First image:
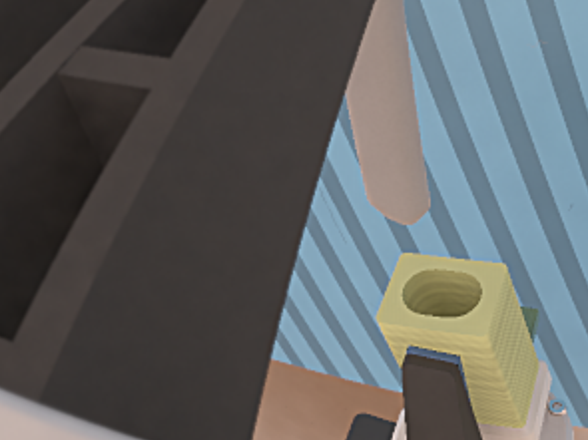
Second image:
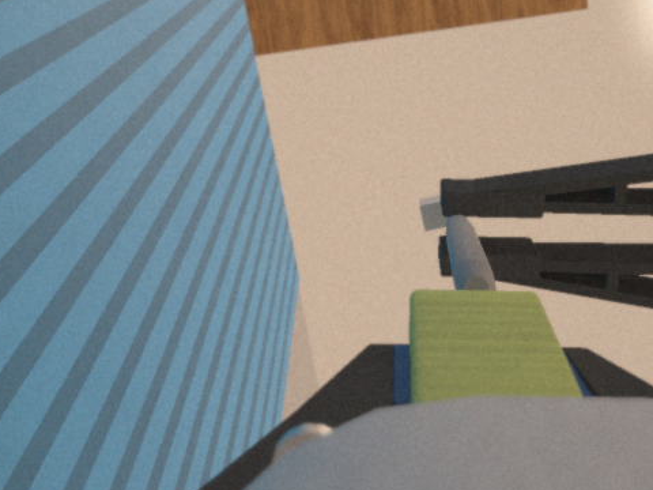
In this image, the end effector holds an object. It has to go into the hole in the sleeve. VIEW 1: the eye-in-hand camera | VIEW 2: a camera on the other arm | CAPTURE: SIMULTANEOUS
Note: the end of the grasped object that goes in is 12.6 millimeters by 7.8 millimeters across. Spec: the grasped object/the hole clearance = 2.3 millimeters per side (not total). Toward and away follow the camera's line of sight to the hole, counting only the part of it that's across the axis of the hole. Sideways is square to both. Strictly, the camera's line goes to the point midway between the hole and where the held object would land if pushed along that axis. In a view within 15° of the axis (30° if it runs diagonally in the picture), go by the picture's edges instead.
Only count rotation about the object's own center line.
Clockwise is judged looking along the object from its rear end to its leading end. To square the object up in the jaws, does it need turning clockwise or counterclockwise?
counterclockwise
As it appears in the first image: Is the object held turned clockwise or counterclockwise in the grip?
clockwise
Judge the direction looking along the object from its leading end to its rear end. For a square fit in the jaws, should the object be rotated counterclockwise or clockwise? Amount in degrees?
clockwise, 13.7 deg
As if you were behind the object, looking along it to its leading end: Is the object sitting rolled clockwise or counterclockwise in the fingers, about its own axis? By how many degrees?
clockwise, 13.7 deg
